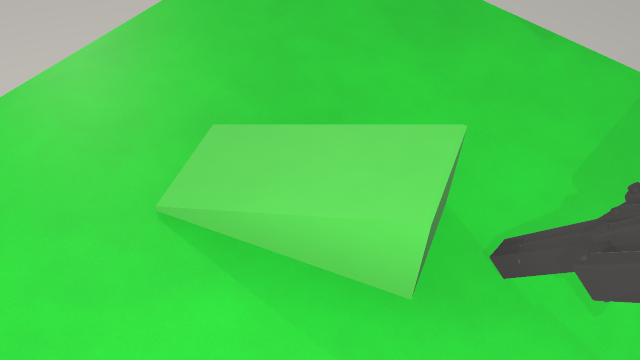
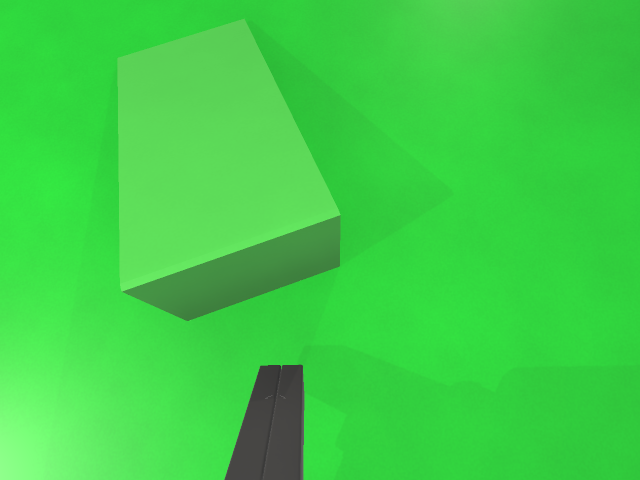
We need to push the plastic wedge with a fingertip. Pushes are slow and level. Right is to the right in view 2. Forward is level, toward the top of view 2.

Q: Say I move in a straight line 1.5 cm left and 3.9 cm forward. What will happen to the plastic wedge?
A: It slides along with almost no turn.
